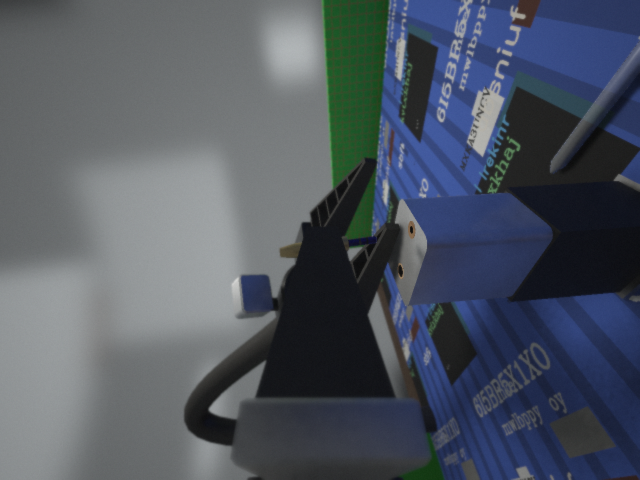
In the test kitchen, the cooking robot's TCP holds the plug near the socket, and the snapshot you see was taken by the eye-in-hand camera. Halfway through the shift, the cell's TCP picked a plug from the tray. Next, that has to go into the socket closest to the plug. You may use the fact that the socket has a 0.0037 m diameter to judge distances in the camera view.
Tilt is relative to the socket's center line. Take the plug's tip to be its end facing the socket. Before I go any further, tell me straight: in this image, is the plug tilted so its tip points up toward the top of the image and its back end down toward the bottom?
Yes
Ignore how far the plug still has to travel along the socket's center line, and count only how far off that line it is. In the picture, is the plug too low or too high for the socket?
It's too low in the picture.
